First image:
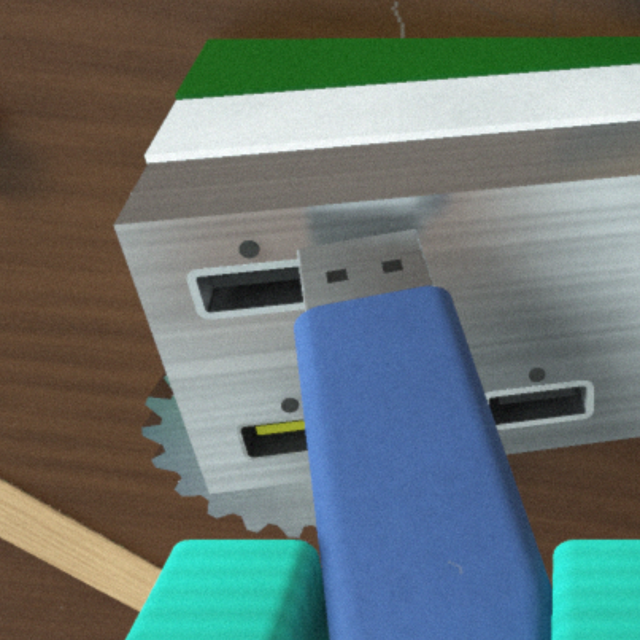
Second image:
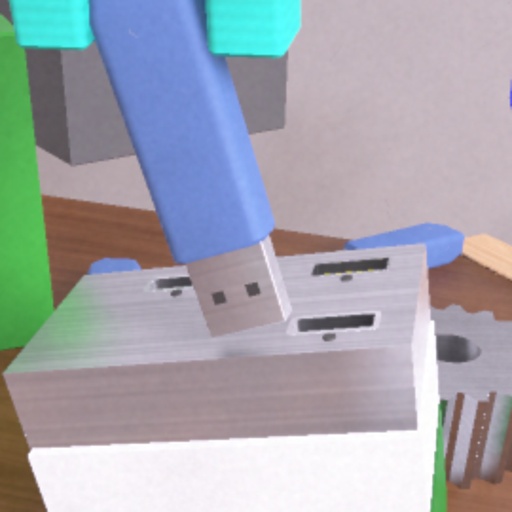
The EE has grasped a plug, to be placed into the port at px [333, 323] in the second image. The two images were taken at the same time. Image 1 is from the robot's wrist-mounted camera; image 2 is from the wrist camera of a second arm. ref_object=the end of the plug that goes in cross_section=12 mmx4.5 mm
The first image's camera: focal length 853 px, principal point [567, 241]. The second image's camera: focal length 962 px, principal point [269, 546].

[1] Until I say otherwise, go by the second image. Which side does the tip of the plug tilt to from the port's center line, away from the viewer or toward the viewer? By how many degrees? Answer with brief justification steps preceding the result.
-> If it were straight, the plug would be seen about 67° from end-on
It's seen about 74° from end-on
Its back end leans 74 - 67 = 7° away from the viewer, so its tip points toward the viewer
Answer: Toward, 7°

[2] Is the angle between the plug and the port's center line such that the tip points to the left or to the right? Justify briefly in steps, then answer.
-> Tip at [251, 325]
30 mm back along its center line: [182, 114]
If it were straight, that would be at [212, 110]
The difference has a component of 31.7 px to the left
At about 7.61 px/mm, that's 31.7 / 7.61 = 4.2 mm
Its back end leans asin(4.2 / 30) = 8° that way, so its tip points to the right
Answer: Right

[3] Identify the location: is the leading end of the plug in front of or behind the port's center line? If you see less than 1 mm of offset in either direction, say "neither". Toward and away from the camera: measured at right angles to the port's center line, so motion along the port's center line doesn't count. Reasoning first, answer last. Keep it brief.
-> The second image: tip at [251, 325], port at [333, 323]
The first image: tip at [359, 254], port at [260, 288]
Let g be the gap along the axis, d the offset away from the second image's camera, and s the offset to the right in the second image
s ≈ -12.1 mm
In the second image it looks 1.4 mm out along the axis: 0.91 g + 0.4 d + 0.02 s = 1.4
In the first image it looks 8.7 mm across the axis (right is positive): 0.58 d - 0.82 s = 8.7
Solving: g = 2.7 mm, d = -2.1 mm
Answer: In front
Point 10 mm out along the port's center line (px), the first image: [245, 347]
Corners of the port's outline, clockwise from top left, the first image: [195, 276], [314, 264], [322, 300], [206, 313]
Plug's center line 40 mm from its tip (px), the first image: [438, 601]
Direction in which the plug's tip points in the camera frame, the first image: [-0.32, -0.58, 0.75]
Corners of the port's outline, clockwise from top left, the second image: [296, 319], [375, 313], [372, 326], [291, 332]
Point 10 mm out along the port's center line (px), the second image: [325, 258]
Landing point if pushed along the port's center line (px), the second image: [255, 342]
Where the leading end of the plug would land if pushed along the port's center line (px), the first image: [360, 241]
